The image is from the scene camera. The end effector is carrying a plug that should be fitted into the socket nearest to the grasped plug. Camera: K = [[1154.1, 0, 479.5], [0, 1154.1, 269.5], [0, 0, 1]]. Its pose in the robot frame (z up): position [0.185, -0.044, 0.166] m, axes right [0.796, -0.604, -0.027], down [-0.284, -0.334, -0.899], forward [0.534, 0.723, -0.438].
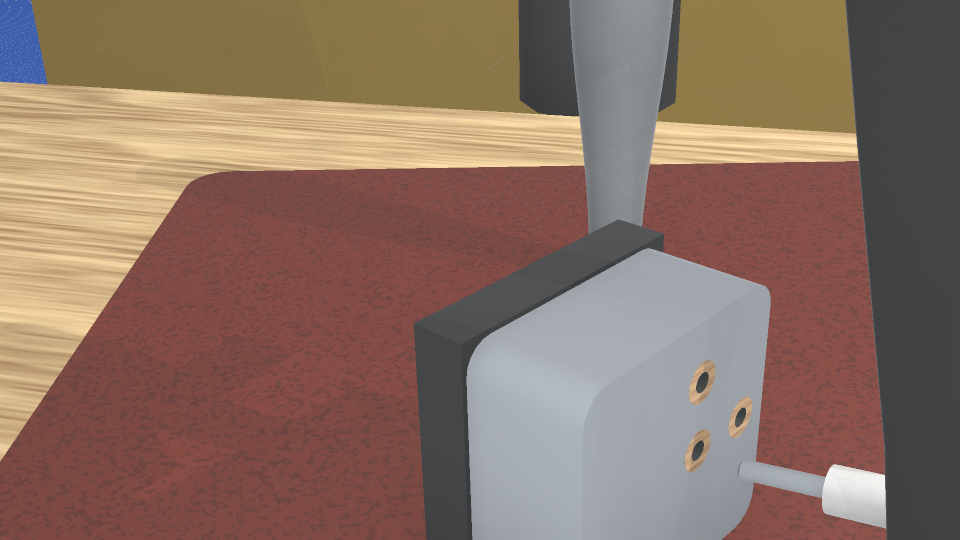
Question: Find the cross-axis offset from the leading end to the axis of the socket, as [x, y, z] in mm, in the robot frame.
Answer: [-0.8, -0.1, 0.4]
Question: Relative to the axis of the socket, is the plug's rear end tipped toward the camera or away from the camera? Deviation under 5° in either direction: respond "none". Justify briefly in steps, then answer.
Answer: If it were straight, the plug would be seen about 67° from end-on
It's seen about 69° from end-on
Its rear end leans 69 - 67 = 2° away from the camera, so its leading end points toward the camera
Answer: none
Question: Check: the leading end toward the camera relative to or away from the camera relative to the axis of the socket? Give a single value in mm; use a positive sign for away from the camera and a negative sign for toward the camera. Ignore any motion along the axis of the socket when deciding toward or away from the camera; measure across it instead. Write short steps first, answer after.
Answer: Leading end at (740, 468), socket at (697, 450)
Gap along the axis ≈ 9.4 mm
Pushed straight in, it lands at (699, 450)
Its miss has a component of 2.1 px away from the camera
Scale that way ≈ 2.19 px/mm
Offset = 2.1 / 2.19 = 1.0 mm
Answer: +1.0
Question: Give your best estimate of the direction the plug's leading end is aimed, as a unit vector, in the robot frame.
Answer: [-0.30, 0.94, -0.13]
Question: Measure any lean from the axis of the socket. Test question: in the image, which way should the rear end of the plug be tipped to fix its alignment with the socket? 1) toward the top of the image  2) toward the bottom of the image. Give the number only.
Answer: 2
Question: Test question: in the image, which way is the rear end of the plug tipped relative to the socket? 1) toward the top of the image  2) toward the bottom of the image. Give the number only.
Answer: 1
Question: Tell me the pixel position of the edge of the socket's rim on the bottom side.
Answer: (693, 460)
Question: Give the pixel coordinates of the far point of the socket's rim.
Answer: (702, 452)
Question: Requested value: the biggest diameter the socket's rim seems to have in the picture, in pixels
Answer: 22
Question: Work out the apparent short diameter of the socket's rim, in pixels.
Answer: 10
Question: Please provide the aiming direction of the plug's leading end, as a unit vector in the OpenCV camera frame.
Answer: [-0.81, -0.11, 0.58]
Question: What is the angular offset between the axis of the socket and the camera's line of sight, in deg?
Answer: 65
